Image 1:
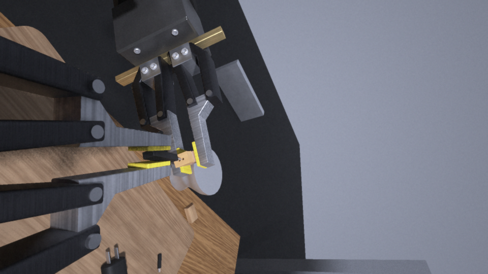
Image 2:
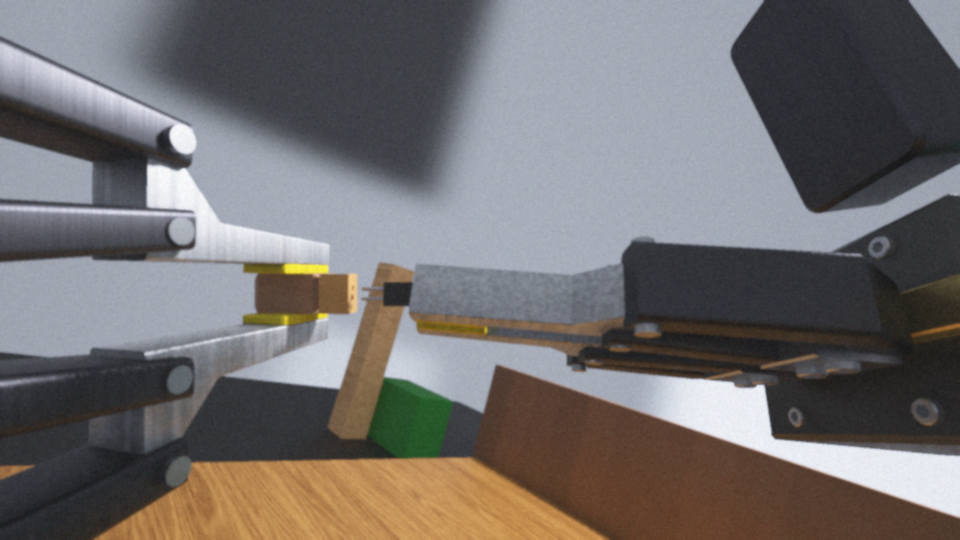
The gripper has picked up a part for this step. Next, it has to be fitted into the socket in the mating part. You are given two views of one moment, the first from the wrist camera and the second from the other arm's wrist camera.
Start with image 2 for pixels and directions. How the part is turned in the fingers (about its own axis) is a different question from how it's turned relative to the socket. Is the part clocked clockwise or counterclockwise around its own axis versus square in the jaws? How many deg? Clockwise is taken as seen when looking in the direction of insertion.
Unclear from this view: somewhere between 9.0 degrees clockwise and 25.0 degrees counterclockwise. A closer look or another angle would help.
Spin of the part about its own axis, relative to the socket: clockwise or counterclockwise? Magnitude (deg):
Hard to tell from this view: probably between 8.0 degrees clockwise and 26.0 degrees counterclockwise. A closer look or another angle would help.
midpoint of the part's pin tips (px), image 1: (179, 159)
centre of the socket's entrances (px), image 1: (180, 159)
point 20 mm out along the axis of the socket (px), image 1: (163, 161)
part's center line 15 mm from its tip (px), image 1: (165, 157)
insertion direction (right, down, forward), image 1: [0.18, 0.05, 0.98]
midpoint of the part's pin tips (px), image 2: (361, 293)
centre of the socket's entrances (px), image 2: (352, 293)
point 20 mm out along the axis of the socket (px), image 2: (431, 294)
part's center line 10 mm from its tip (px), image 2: (399, 294)
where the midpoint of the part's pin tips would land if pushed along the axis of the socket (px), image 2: (352, 293)
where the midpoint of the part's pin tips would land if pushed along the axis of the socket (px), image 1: (180, 159)
